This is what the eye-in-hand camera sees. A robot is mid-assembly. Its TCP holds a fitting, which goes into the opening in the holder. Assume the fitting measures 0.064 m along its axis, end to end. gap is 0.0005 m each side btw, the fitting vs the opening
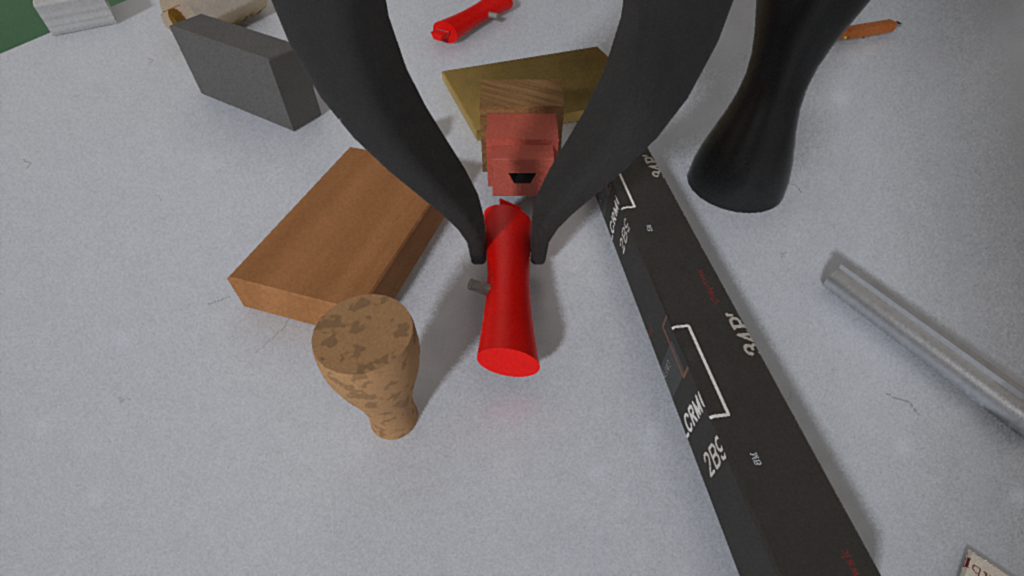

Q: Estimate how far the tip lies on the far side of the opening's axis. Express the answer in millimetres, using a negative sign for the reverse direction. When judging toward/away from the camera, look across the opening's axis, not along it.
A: 5.1

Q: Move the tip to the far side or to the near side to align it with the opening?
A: near side

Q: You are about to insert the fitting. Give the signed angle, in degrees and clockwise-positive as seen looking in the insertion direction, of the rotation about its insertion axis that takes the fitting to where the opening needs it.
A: -28°

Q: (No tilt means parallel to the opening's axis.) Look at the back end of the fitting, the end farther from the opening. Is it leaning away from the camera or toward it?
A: Toward it

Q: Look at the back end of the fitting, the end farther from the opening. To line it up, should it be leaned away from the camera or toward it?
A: Away

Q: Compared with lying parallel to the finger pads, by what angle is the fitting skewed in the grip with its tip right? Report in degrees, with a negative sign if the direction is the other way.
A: 0
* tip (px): (508, 205)
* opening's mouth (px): (522, 178)
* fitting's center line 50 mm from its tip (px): (508, 319)
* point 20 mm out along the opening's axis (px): (523, 216)
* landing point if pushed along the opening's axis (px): (508, 190)
